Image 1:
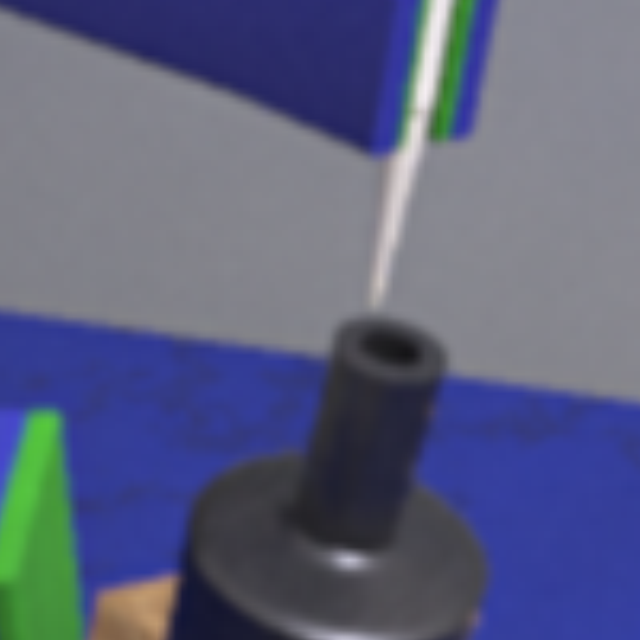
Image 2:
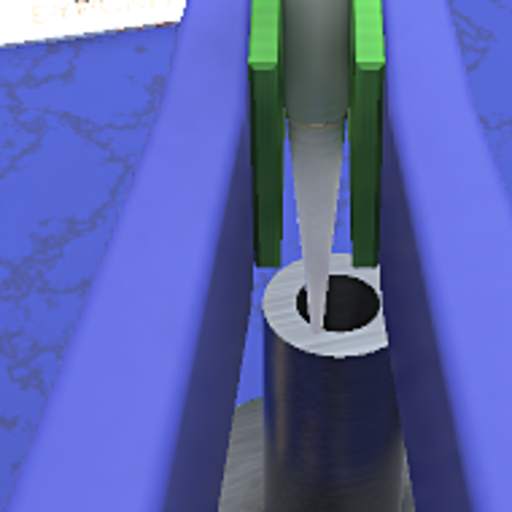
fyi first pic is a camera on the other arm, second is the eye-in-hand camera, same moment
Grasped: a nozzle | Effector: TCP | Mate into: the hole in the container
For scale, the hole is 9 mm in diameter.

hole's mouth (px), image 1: (391, 348)
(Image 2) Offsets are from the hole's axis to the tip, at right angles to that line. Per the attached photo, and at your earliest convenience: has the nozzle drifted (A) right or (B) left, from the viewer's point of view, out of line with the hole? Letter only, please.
B
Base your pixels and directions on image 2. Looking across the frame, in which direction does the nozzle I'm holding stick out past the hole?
To the left.
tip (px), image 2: (316, 329)
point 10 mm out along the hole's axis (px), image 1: (408, 285)
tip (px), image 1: (372, 306)
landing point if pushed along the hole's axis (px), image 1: (369, 320)
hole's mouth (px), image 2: (338, 302)
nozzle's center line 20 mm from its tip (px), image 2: (316, 182)
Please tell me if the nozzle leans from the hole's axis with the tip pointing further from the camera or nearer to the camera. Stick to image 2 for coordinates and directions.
further
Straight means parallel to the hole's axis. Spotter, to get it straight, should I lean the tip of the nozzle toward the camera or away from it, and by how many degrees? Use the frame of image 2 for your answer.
Toward the camera, 6°
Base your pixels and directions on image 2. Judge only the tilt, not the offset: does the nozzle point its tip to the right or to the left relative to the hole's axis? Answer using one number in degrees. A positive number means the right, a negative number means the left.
1
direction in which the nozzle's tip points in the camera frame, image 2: [0.00, 0.84, 0.54]
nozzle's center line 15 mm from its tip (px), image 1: (390, 205)
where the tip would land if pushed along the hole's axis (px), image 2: (316, 346)
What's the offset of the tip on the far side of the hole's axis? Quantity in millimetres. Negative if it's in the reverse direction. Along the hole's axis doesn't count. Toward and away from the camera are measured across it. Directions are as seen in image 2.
-6.7
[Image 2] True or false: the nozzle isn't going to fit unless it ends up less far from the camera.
False
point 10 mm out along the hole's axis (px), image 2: (340, 227)
